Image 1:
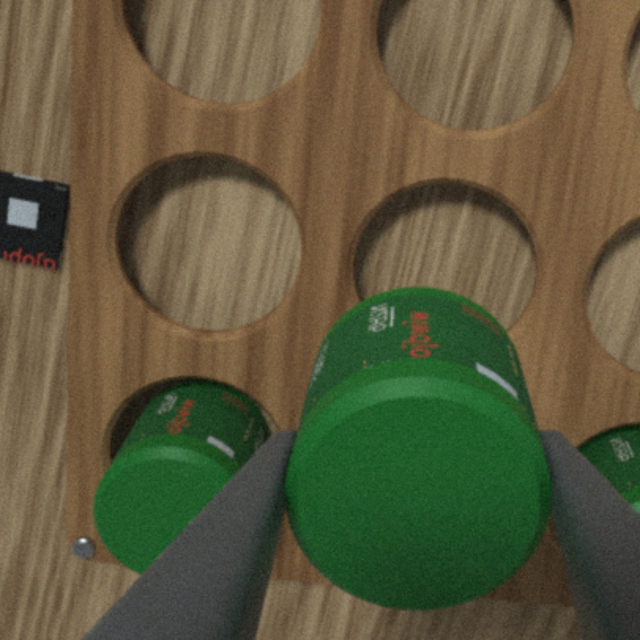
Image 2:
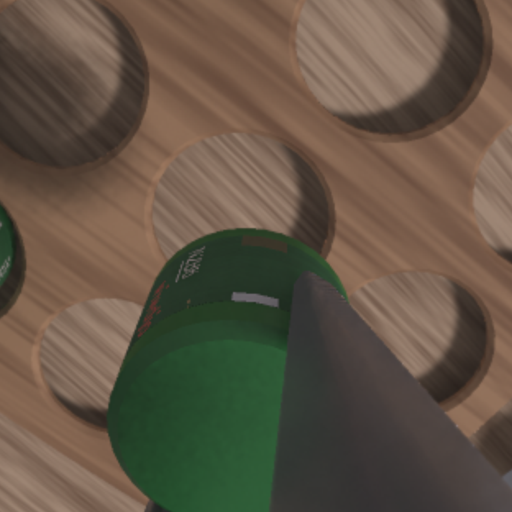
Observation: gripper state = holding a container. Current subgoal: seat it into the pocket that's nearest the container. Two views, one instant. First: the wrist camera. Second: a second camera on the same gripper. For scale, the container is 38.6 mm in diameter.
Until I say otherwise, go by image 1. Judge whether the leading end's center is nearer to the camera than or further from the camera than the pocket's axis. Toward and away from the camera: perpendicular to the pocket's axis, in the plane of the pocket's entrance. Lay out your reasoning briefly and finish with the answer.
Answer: Image 1: leading end at [417, 380], pocket at [445, 274]
Image 2: leading end at [248, 319], pocket at [239, 222]
Let g be the gap along the axis, d the offset away from image 1's camera, and s the offset to the right in image 1
s ≈ -7.3 mm
In image 1 it looks 19.0 mm out along the axis: 0.34 g + 0.94 d + 0.04 s = 19.0
In image 2 it looks 17.7 mm out along the axis: 0.36 g - 0.28 d + 0.89 s = 17.7
Solving: g = 64.9 mm, d = -3.0 mm
=> nearer
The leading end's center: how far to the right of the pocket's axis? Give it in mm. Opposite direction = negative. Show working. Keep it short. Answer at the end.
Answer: Leading end at [417, 380], pocket at [445, 274]
Gap along the axis ≈ 65.2 mm
Pushed straight in, it lands at [416, 263]
Its miss has a component of 28.1 px to the left
Scale that way ≈ 3.85 px/mm
Offset = 28.1 / 3.85 = 7.3 mm
=> -7.3
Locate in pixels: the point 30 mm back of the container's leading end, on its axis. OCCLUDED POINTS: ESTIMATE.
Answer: [418, 471]
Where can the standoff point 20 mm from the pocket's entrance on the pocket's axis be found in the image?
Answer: [448, 303]
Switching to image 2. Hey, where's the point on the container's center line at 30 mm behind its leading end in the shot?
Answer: [238, 408]
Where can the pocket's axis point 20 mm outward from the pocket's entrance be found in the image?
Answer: [233, 250]
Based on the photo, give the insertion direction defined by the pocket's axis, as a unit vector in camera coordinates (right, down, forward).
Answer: [0.02, -0.42, 0.91]
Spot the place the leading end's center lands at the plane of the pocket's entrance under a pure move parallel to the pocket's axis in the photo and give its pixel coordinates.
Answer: [263, 205]
